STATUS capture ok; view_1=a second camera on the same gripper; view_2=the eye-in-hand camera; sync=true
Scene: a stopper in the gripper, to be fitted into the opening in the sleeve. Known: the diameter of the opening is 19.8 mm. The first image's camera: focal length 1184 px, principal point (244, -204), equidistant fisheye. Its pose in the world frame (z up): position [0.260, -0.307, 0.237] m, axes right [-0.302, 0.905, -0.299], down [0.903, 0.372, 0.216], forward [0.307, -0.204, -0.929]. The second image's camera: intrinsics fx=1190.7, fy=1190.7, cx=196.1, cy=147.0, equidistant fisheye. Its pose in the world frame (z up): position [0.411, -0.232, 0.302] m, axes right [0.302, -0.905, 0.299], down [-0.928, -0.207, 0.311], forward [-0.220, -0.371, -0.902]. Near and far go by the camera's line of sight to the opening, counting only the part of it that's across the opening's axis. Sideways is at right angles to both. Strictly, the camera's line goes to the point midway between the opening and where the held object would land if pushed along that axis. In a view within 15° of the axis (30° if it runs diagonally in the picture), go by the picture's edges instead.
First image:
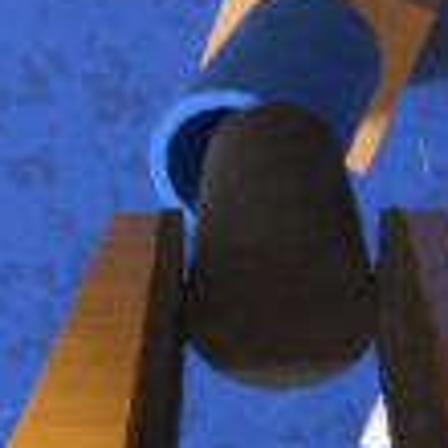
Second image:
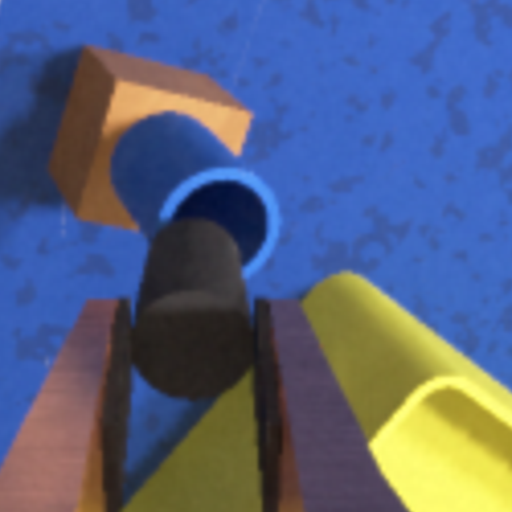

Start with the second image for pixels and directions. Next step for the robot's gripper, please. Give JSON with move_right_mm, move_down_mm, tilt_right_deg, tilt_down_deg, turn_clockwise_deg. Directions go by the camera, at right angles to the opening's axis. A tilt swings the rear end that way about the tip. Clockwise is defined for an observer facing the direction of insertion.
{"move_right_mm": 5.9, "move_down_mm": -4.4, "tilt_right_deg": 17, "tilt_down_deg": -1, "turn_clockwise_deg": 0}
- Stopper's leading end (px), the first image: (274, 161)
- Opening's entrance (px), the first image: (236, 173)
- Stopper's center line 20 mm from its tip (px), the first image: (278, 251)
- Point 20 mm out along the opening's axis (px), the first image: (183, 257)
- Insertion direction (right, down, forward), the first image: [0.30, -0.22, 0.93]
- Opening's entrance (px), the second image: (218, 229)
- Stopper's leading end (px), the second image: (192, 260)
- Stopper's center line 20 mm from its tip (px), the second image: (192, 311)
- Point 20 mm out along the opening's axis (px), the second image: (255, 273)
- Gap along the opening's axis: 2.7 mm
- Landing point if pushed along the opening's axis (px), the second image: (188, 255)
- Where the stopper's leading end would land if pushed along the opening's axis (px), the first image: (280, 151)
